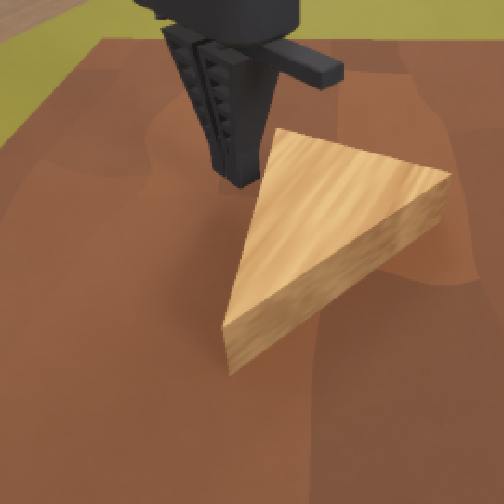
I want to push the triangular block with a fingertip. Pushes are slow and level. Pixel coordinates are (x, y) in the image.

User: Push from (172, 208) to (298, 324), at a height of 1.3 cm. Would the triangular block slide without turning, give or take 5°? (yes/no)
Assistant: no
